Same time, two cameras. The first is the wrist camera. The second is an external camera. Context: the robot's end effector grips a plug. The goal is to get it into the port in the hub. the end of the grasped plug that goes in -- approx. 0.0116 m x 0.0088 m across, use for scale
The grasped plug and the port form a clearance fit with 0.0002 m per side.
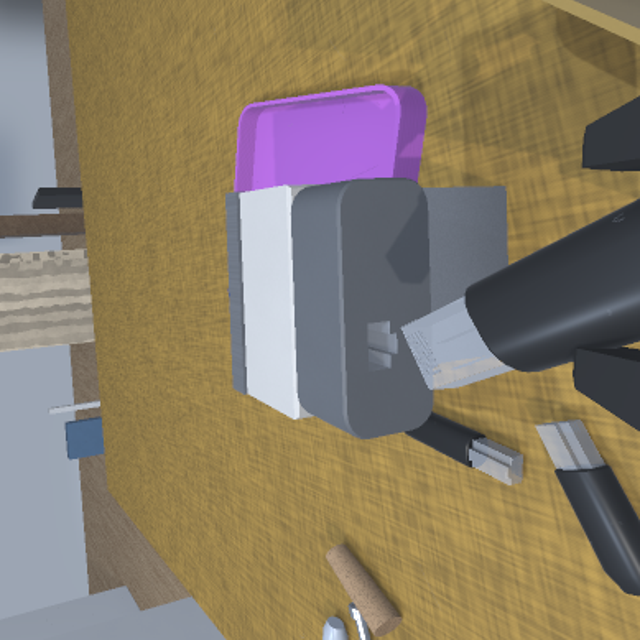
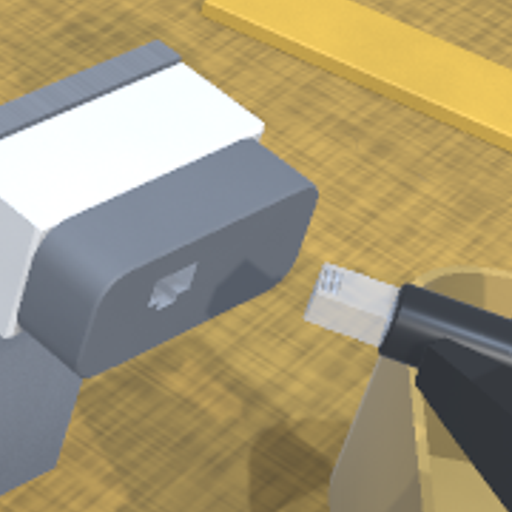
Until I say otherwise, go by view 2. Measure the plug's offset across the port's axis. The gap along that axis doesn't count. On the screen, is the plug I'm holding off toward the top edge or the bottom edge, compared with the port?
top

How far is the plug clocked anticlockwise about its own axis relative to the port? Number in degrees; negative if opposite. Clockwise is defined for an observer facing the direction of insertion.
-4.7

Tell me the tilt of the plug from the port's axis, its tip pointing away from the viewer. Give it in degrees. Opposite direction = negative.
-26.1

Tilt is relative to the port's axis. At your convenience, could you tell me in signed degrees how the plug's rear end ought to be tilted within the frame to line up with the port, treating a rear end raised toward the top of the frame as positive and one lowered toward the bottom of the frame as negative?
-18.8°

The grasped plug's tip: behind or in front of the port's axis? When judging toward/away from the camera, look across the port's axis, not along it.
In front

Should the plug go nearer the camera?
No
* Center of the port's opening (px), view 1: (379, 346)
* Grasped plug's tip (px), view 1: (427, 357)
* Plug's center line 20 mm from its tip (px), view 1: (534, 314)
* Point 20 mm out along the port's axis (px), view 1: (458, 366)
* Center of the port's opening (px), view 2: (172, 284)
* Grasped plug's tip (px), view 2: (314, 290)
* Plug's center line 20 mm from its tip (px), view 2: (416, 326)
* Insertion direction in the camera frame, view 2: [-0.59, -0.59, 0.55]
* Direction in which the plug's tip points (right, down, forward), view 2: [-0.92, -0.35, 0.18]
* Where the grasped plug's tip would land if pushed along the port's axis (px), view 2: (213, 212)
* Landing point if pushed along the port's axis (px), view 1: (323, 330)
